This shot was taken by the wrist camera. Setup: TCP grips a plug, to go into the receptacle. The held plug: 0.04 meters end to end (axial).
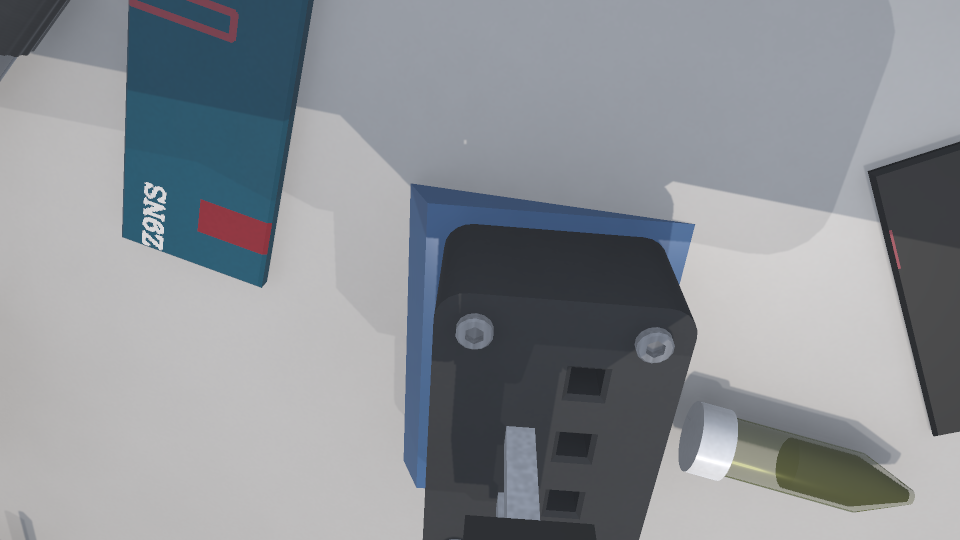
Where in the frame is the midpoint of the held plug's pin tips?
(510, 502)
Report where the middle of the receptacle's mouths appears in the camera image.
(574, 448)
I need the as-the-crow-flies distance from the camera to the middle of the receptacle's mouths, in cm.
10.6 cm
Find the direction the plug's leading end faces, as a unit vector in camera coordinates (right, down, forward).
[0.03, -0.51, 0.86]
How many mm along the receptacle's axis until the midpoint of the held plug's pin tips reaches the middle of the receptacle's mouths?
9.3 mm
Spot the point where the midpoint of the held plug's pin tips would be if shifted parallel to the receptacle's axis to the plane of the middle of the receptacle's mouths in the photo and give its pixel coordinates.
(509, 452)
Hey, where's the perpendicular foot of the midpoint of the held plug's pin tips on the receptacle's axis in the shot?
(580, 498)
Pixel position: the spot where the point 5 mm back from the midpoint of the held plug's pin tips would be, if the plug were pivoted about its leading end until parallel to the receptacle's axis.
(510, 532)
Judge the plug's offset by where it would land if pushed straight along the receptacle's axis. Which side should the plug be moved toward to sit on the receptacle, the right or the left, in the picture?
right
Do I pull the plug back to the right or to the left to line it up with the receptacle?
right
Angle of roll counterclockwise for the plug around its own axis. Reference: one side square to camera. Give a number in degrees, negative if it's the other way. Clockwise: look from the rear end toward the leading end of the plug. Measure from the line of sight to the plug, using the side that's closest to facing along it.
-6
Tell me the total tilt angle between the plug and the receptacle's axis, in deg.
0 deg
